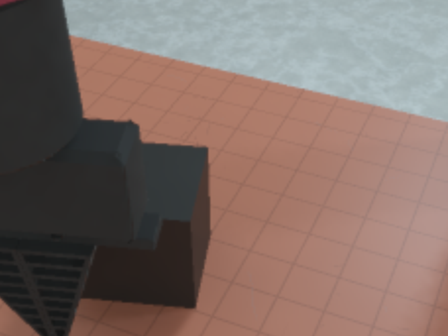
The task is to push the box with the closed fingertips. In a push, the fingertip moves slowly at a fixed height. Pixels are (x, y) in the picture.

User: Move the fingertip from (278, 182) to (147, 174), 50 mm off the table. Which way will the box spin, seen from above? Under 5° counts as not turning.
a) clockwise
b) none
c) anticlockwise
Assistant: c
